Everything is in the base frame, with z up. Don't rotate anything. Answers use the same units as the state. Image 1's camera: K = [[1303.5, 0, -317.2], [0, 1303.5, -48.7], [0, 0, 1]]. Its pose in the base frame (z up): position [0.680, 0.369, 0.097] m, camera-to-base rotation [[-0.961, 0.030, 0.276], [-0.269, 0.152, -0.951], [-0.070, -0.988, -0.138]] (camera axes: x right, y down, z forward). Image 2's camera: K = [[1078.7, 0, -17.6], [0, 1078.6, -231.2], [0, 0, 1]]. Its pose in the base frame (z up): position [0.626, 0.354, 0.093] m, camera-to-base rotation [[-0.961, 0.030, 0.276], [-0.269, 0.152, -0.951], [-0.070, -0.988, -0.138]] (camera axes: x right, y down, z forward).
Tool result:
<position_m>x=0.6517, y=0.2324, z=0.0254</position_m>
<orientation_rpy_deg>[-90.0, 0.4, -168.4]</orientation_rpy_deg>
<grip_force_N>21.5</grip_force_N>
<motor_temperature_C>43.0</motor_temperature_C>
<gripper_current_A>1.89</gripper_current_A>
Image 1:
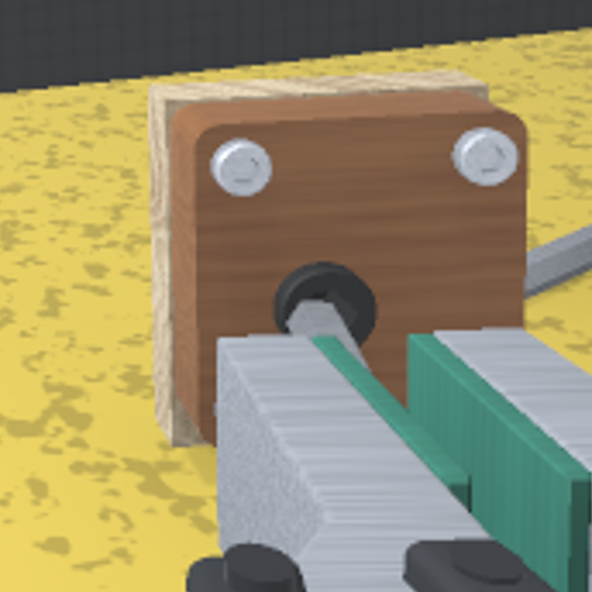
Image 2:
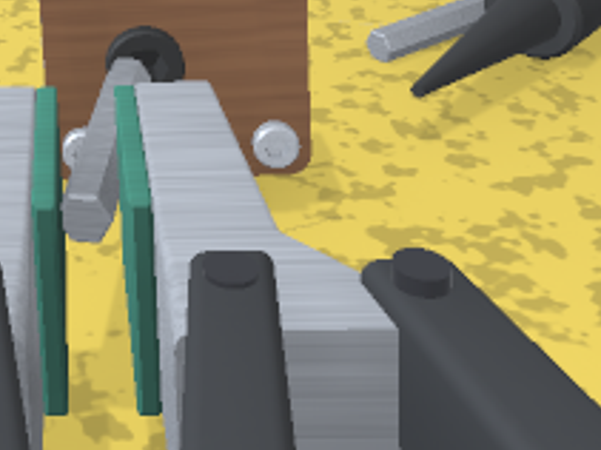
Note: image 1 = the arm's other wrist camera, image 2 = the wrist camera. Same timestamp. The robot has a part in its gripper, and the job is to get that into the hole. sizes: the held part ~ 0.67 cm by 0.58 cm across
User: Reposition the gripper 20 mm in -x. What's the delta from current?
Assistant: x=-0.0200, y=0.0000, z=0.0000
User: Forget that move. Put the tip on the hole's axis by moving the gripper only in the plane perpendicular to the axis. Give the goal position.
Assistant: x=0.6491, y=0.2319, z=0.0253
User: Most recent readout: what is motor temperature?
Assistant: 43.0 C
